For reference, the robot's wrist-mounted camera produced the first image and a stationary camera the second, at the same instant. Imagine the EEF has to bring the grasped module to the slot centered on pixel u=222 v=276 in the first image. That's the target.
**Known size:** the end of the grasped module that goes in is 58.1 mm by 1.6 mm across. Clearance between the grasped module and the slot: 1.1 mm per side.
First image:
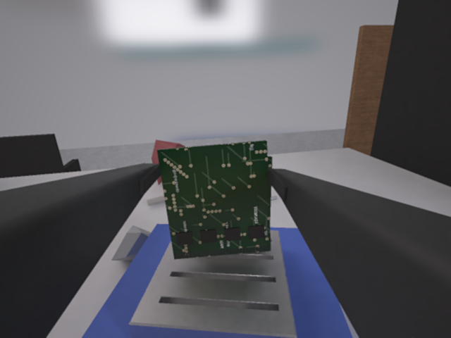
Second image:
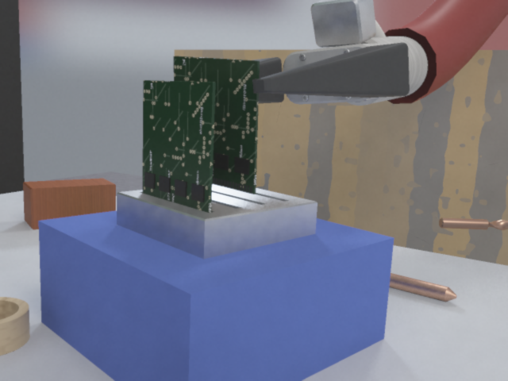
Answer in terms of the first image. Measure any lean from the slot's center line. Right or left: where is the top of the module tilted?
left
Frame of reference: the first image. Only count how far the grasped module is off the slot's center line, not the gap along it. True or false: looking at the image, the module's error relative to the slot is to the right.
True
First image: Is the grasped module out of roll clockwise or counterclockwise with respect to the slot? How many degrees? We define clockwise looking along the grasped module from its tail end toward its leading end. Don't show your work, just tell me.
counterclockwise, 8 degrees
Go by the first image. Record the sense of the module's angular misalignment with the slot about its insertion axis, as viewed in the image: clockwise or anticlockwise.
anticlockwise
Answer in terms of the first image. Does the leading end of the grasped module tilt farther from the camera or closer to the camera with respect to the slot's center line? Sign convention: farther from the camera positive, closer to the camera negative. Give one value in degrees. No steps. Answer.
-5
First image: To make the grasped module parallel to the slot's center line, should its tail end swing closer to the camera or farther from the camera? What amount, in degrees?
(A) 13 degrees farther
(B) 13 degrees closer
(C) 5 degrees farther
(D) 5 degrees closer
D
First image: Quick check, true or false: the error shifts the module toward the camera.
False
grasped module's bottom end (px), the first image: [222, 254]
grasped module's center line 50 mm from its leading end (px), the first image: [214, 175]
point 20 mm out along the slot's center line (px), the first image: [220, 247]
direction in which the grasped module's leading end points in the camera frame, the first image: [0.08, 0.96, 0.26]
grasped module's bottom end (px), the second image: [213, 184]
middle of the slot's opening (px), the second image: [225, 194]
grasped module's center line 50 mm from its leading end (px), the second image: [213, 91]
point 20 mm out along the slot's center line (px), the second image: [227, 159]
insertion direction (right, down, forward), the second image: [-0.05, 0.98, 0.18]
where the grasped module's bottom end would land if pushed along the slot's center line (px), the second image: [212, 196]
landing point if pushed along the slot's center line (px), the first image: [223, 263]
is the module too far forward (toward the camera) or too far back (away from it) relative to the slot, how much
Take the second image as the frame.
too far forward, 7 mm
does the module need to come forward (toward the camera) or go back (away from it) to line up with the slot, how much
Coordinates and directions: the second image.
back, 7 mm
